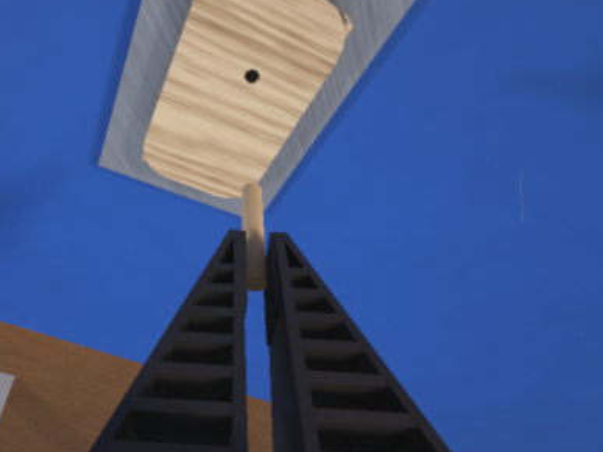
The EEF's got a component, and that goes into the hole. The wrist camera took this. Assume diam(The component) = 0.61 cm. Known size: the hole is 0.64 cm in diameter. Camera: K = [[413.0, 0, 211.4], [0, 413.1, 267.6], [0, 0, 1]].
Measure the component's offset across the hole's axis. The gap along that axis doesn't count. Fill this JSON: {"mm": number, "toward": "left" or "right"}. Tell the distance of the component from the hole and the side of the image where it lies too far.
{"mm": 1.4, "toward": "left"}
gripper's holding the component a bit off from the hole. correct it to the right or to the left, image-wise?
to the right
